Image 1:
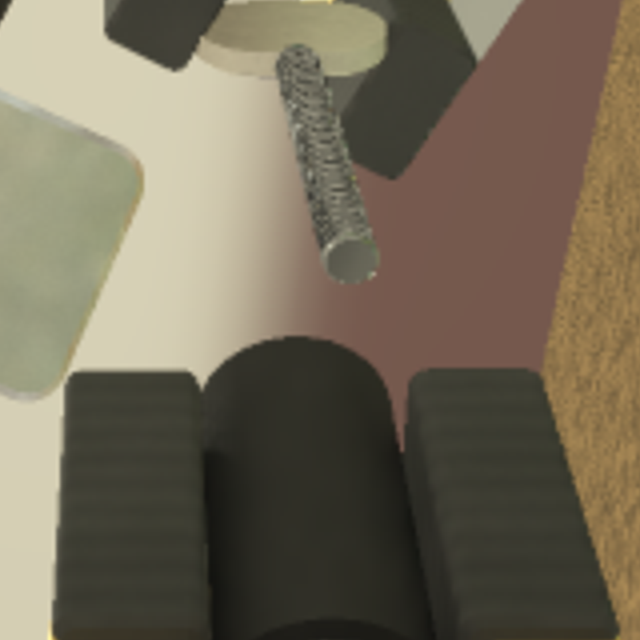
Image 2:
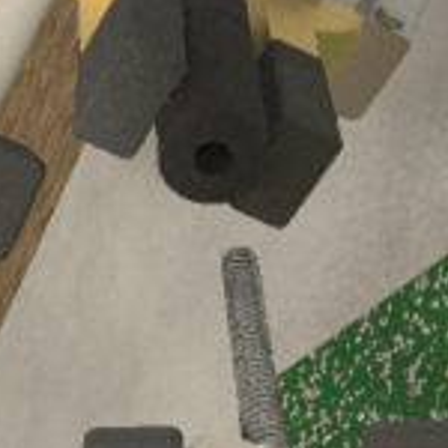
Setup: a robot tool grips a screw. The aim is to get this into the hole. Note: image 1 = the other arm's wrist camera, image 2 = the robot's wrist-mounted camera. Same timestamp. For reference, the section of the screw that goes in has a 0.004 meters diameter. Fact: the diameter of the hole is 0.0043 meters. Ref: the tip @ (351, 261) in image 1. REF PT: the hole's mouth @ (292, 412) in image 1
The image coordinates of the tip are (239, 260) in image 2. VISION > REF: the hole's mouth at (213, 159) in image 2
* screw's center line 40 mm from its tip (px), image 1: (288, 33)
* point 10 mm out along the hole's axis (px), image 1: (282, 319)
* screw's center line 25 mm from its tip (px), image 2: (259, 403)
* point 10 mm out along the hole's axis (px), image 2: (218, 209)
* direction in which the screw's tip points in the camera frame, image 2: [0.00, -0.46, 0.89]
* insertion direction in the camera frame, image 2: [0.01, -0.53, 0.85]
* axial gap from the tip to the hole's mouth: 11 mm
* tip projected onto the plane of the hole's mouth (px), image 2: (232, 202)
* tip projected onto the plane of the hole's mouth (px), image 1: (369, 363)
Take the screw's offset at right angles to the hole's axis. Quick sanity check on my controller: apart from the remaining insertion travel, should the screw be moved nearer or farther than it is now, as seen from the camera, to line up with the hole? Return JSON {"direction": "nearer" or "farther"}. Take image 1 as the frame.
{"direction": "farther"}
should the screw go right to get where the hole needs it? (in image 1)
no
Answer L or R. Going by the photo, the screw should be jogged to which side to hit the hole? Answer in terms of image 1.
L
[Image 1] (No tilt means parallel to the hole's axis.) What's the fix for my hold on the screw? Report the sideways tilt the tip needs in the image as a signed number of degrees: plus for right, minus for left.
-3°
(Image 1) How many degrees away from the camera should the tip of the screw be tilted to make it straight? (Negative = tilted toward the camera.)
4°
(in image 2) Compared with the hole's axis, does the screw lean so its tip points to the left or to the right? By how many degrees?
left, 1°
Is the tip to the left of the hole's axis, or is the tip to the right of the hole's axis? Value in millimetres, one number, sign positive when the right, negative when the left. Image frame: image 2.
2
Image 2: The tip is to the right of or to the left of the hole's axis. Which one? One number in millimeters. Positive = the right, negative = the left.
2
